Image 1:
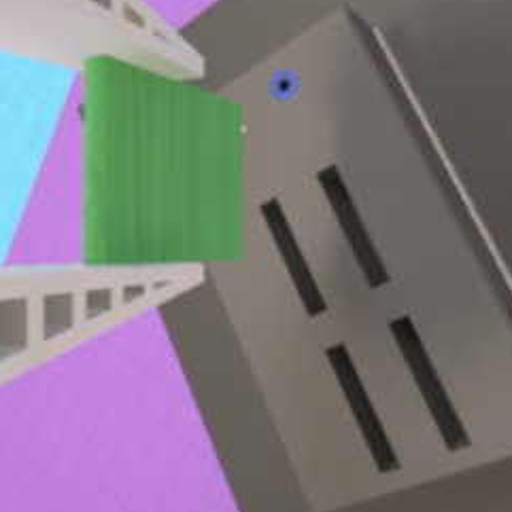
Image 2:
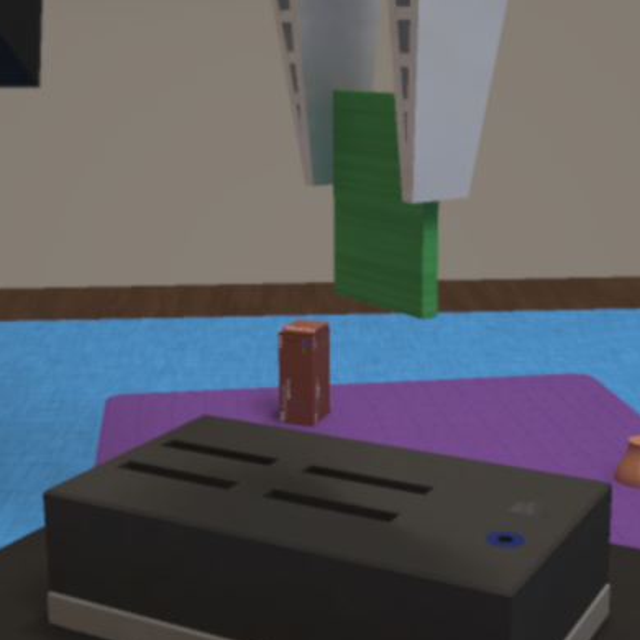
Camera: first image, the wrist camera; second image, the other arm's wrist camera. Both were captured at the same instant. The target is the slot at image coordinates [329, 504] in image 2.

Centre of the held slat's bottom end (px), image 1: (233, 183)
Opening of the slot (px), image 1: (352, 225)
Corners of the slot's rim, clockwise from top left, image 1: (315, 174), (333, 163), (390, 280), (371, 289)
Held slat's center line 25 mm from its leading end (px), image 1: (181, 174)
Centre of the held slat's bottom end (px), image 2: (383, 304)
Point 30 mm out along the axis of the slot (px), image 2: (327, 401)
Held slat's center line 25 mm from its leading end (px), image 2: (383, 211)
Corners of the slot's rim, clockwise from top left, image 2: (260, 495), (273, 488), (400, 513), (389, 521)
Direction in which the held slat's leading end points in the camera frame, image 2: [0.01, 0.97, 0.24]
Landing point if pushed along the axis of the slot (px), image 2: (383, 505)
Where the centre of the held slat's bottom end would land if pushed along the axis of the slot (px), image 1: (317, 195)

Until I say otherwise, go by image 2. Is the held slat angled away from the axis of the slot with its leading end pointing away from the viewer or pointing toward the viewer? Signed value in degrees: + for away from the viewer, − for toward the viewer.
0

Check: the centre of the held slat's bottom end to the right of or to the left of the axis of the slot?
Right

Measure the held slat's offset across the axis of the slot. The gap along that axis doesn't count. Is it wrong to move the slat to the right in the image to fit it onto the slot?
Yes

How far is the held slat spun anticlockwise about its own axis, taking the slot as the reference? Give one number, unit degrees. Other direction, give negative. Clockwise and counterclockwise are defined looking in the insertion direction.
-26
